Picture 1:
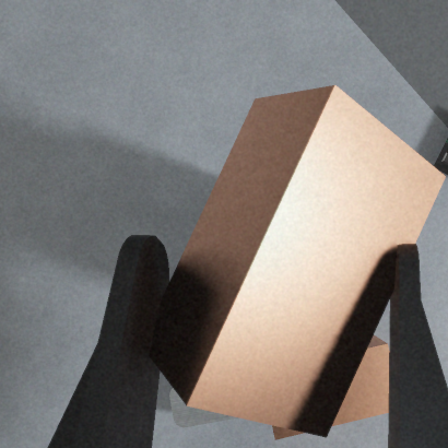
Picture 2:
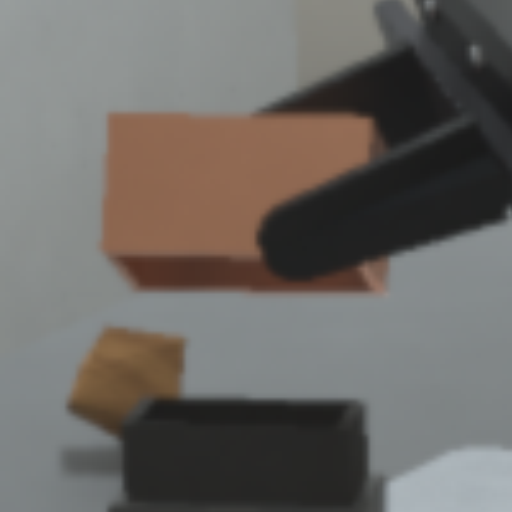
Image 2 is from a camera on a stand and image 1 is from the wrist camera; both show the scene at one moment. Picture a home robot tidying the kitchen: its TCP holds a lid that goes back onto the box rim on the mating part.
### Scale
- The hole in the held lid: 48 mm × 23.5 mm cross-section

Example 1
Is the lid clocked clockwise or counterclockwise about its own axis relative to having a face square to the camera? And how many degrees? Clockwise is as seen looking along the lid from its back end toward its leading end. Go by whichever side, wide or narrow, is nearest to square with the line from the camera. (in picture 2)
12 degrees clockwise

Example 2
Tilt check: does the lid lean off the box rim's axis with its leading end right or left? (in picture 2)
Left

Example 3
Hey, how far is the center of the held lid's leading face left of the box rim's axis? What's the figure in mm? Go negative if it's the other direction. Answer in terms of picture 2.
-1.6

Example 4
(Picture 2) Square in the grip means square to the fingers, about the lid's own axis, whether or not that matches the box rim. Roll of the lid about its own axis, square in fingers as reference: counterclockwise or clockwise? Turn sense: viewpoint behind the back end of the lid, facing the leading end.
Clockwise

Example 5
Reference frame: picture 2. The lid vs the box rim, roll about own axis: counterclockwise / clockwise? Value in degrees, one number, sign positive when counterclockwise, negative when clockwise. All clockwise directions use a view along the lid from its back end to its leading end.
-1

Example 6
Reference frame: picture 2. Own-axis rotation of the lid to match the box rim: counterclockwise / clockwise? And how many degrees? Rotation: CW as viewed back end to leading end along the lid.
1 degree counterclockwise

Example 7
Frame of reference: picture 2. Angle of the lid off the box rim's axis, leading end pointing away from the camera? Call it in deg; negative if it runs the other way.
-29

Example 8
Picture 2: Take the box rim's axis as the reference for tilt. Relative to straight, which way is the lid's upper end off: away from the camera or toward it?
Its upper end is off away from the camera.

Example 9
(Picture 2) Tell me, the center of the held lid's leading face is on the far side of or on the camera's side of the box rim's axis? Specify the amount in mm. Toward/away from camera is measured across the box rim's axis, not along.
3.8 mm to the far side

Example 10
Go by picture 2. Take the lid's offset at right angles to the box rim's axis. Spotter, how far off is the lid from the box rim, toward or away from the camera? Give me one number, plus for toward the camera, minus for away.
-3.8 mm
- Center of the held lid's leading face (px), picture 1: [256, 249]
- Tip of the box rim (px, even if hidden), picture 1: [247, 244]
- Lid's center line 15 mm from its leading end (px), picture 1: [290, 262]
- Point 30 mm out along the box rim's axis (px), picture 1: [239, 237]
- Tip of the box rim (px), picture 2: [244, 412]
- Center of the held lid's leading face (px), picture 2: [246, 274]
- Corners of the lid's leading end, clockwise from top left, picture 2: [100, 251], [364, 256], [386, 295], [133, 291]
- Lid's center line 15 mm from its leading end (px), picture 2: [250, 202]
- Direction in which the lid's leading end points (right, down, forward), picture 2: [-0.02, 0.99, -0.15]
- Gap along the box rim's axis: 27.7 mm
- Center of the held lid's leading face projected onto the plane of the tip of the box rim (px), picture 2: [252, 407]
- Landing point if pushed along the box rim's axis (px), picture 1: [260, 253]
